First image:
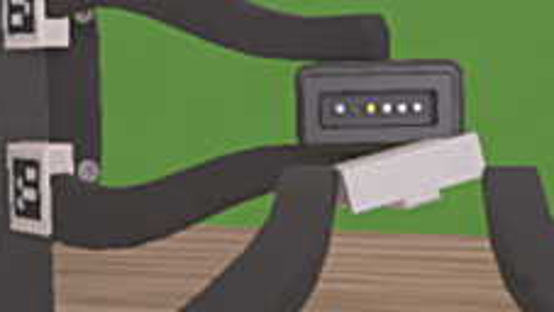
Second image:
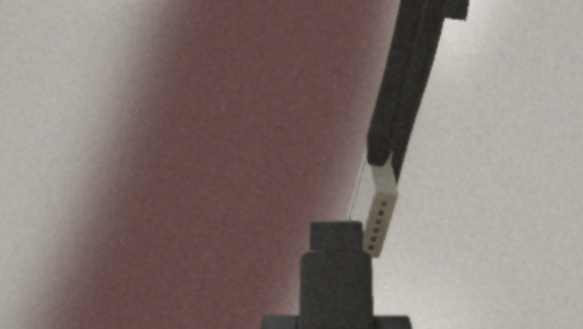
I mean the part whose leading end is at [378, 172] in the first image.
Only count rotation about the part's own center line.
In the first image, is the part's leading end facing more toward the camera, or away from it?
away
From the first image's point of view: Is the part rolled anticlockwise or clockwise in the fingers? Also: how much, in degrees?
anticlockwise, 15°
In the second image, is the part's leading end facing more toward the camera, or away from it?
toward
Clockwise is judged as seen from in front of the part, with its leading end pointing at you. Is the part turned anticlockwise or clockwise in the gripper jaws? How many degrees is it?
clockwise, 15°
